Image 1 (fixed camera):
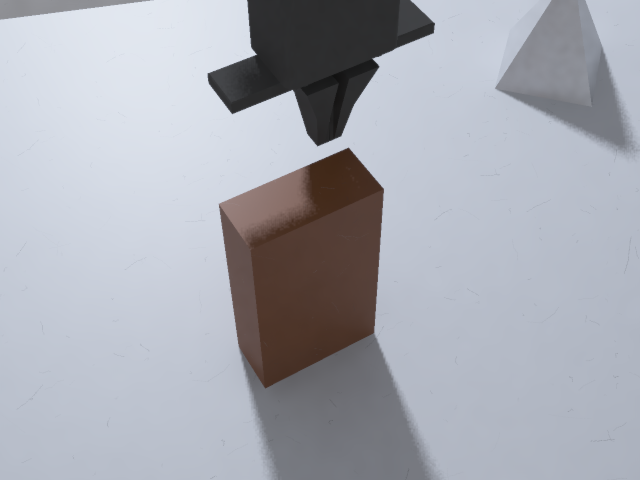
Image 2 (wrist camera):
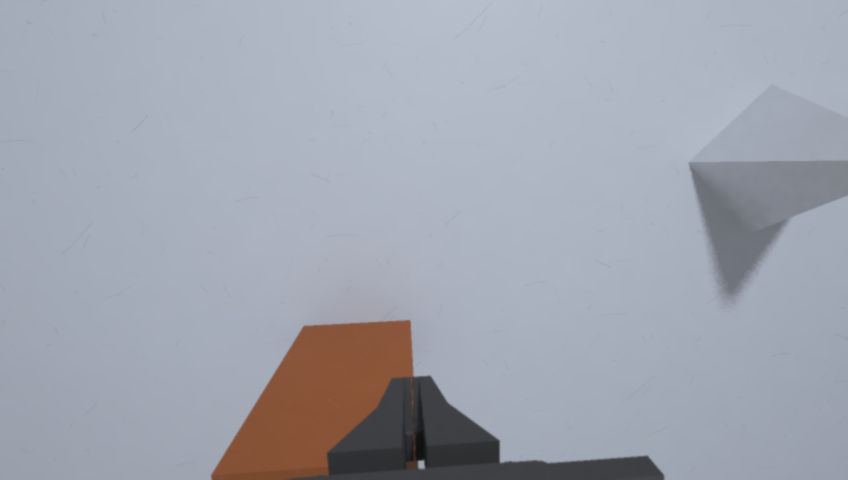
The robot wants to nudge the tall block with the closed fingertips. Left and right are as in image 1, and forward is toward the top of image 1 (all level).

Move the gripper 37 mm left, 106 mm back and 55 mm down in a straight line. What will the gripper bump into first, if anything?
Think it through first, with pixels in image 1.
Path of the gripper's tip: (324, 136) to (235, 413)
Height above the table: 98 mm to 43 mm
After 18 mm, a finger hits the tall block at (326, 157).
Answer: The tall block
